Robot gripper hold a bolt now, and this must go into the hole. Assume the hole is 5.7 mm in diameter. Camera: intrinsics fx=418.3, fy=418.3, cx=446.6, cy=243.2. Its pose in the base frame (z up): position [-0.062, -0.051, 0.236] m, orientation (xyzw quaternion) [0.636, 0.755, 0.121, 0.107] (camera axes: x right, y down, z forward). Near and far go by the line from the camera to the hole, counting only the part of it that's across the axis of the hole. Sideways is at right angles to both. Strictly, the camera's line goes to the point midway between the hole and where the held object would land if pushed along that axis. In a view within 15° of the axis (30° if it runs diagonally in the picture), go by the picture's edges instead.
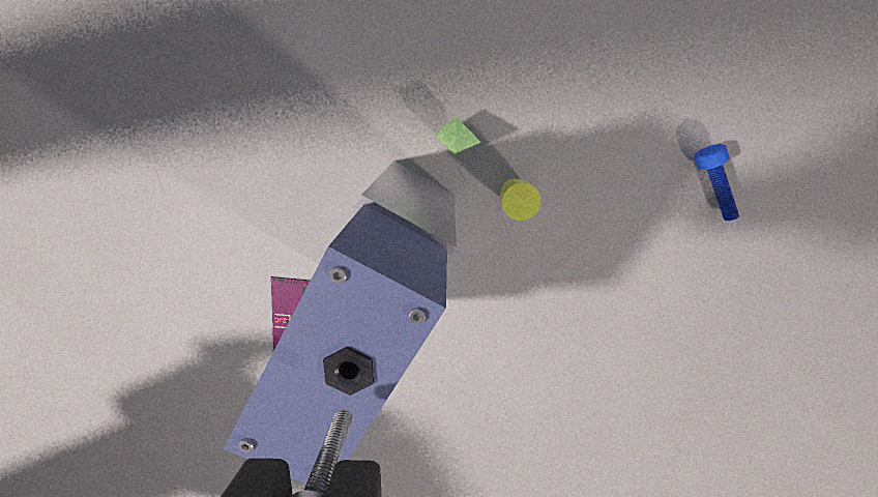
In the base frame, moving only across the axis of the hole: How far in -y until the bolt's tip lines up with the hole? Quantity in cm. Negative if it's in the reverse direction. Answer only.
+0.13

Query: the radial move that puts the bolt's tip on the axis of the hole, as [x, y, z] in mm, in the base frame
[-8.3, -1.3, 0.0]

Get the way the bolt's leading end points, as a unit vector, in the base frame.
[0.07, 0.01, -1.00]

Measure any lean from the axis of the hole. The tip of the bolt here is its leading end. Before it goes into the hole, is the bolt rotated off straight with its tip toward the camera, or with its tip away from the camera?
It's rotated with its tip away from the camera.

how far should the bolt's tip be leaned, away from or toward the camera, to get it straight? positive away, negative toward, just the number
-4°

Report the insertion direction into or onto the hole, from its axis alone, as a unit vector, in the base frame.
[0.00, 0.00, -1.00]

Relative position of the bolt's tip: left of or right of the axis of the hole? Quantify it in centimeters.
right, 0.29 cm

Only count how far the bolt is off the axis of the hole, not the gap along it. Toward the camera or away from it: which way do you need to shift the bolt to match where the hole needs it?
Toward

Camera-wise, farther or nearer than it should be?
Farther
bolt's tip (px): (343, 416)
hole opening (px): (348, 372)
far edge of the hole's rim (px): (345, 380)
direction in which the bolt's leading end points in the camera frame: [0.01, -0.25, 0.97]
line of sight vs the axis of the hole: 38°
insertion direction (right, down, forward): [0.01, -0.32, 0.95]
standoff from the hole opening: 0.74 cm
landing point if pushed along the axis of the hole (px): (350, 398)
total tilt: 4°
